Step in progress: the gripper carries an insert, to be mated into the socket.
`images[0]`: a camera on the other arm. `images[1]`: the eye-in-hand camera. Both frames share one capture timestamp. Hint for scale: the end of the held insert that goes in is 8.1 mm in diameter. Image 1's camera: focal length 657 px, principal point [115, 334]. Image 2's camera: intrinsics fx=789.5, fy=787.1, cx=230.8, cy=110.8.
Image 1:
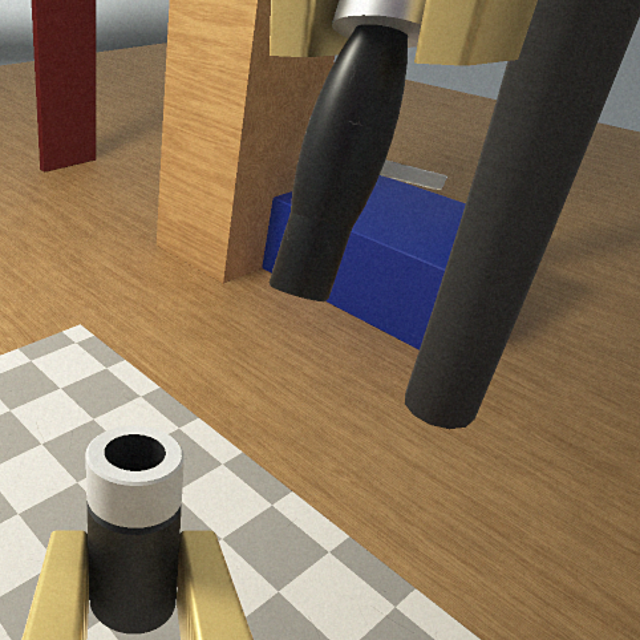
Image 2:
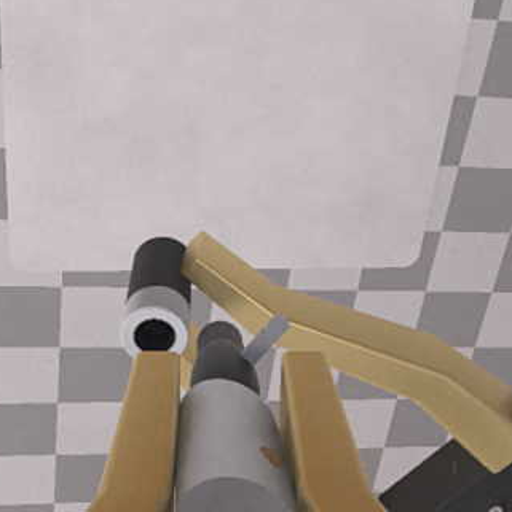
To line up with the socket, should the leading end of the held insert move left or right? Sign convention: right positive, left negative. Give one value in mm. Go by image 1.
-21.0
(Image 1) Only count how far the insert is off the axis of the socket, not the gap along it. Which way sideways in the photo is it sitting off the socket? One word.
right
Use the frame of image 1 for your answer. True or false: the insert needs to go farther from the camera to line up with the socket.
False
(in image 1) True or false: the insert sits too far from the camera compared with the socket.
True
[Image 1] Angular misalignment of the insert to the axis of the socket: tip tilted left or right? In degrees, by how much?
12° left
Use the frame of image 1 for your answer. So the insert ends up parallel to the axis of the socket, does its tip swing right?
yes
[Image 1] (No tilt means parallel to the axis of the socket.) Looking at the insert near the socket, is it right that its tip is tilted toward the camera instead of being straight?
Yes
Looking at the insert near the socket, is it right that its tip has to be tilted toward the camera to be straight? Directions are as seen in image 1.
No
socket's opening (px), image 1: [134, 451]
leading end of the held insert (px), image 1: [297, 292]
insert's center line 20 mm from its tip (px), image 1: [346, 141]
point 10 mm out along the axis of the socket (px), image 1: [135, 394]
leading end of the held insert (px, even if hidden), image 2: [219, 342]
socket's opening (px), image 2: [154, 336]
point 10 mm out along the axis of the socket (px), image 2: [151, 367]
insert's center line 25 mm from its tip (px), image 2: [226, 402]
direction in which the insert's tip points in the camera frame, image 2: [-0.05, -0.05, 1.00]
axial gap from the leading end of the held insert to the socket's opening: 24.9 mm
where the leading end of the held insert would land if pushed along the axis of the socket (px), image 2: [218, 267]
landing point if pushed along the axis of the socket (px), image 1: [277, 445]
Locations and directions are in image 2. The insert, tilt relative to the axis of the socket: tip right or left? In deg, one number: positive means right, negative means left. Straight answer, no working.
-1
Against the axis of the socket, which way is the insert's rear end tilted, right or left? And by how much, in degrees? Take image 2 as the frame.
1° right
